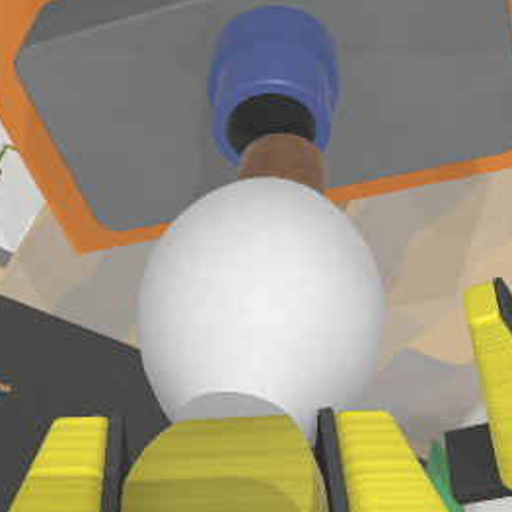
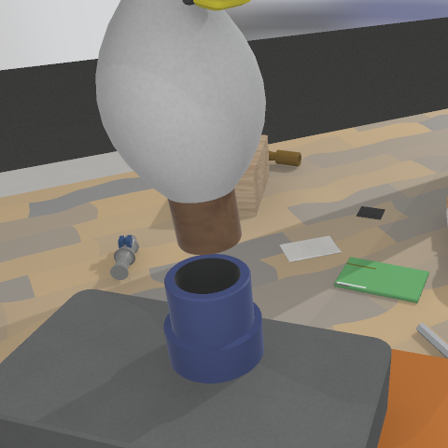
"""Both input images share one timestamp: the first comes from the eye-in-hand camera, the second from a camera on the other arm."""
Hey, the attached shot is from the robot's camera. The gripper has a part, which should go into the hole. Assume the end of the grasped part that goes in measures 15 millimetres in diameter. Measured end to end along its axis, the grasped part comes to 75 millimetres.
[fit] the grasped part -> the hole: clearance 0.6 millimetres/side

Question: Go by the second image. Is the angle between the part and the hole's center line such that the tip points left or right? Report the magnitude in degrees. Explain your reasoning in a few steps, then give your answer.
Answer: Tip at [210, 240]
50 mm back along its center line: [166, 9]
If it were straight, that would be at [183, 10]
The difference has a component of 16.9 px left
At about 5.37 px/mm, that's 16.9 / 5.37 = 3.1 mm
Its tail end leans asin(3.1 / 50) = 4° that way, so its tip points right
So: 4° right
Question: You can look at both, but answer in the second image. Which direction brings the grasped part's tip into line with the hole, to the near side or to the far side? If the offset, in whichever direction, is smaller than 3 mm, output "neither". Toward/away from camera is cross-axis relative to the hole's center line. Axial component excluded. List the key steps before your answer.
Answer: The second image: tip at [210, 240], hole at [207, 275]
The first image: tip at [283, 167], hole at [271, 131]
Let g be the gap along the axis, d the offset away from the second image's camera, and s the offset to the right in the second image
s ≈ 1.6 mm
In the second image it looks 8.0 mm out along the axis: 0.84 g + 0.54 d = 8.0
In the first image it looks 6.1 mm out along the axis: 0.57 g - 0.57 d - 0.59 s = 6.1
Solving: g = 10.6 mm, d = -1.7 mm
So: neither
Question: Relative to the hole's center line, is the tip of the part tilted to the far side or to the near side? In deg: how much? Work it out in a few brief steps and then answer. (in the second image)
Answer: Tip at [210, 240]
50 mm back along its center line: [166, 9]
If it were straight, that would be at [183, 10]
The difference has a component of 3.3 px to the far side
At about 0.98 px/mm, that's 3.3 / 0.98 = 3.4 mm
Its tail end leans asin(3.4 / 50) = 4° that way, so its tip points to the near side
So: 4° to the near side
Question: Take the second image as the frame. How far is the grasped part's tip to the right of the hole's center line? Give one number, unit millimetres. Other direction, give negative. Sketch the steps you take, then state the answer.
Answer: Tip at [210, 240], hole at [207, 275]
Gap along the axis ≈ 10.6 mm
Pushed straight in, it lands at [214, 278]
Its miss has a component of 6.8 px right
Scale that way ≈ 4.16 px/mm
Offset = 6.8 / 4.16 = 1.6 mm
So: +1.6
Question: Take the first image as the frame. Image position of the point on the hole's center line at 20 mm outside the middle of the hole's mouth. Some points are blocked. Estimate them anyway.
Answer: [268, 202]
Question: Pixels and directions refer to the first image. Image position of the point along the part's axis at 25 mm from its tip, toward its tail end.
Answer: [266, 270]
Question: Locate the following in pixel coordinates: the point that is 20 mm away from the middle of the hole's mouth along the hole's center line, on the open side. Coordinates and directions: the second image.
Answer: [198, 201]
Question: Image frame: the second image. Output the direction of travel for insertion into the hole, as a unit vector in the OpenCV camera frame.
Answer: [-0.01, 0.83, 0.56]
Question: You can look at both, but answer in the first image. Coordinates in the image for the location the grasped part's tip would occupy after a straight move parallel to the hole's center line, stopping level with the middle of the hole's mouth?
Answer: [284, 131]
